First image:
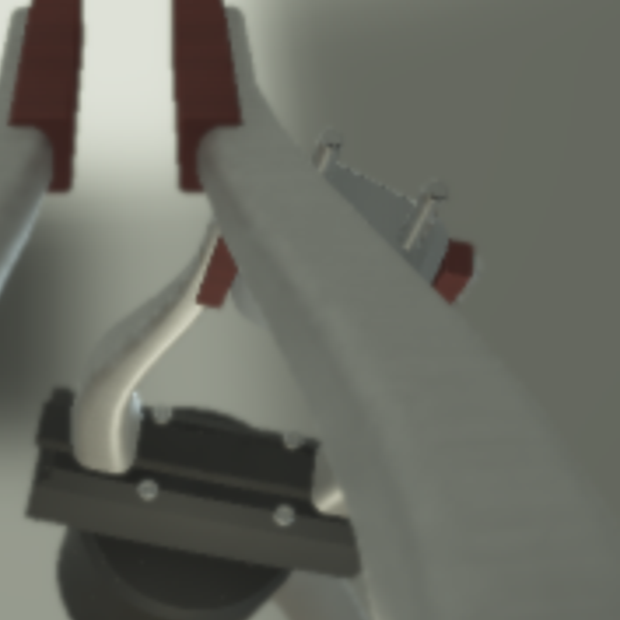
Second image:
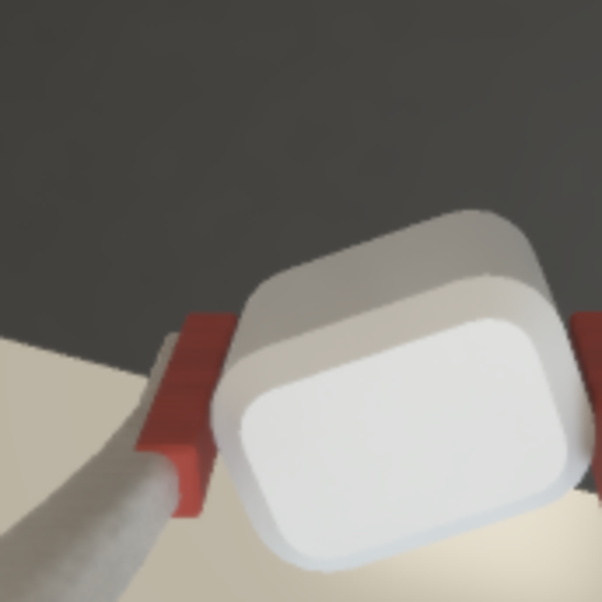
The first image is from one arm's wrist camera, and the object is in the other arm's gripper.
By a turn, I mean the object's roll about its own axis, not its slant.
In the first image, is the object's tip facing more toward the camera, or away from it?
Toward

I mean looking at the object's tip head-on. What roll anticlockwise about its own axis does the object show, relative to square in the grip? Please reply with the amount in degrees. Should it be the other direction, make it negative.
-19

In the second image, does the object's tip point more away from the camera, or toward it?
Away
